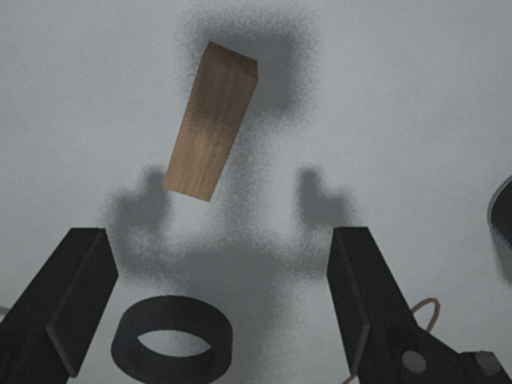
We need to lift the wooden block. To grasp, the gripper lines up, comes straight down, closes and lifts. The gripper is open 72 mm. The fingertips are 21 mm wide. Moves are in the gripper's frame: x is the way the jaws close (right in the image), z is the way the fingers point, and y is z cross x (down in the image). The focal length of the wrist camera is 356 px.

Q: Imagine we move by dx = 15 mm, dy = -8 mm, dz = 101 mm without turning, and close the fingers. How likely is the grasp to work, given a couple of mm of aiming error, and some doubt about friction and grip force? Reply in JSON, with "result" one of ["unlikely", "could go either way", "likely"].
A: {"result": "unlikely"}

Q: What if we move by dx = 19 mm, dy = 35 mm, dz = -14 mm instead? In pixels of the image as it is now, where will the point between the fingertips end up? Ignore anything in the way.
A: (277, 351)

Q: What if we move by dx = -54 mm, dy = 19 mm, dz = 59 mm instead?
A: (123, 198)

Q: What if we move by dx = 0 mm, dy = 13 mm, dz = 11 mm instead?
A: (225, 257)

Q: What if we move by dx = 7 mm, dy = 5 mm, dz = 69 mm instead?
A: (245, 163)
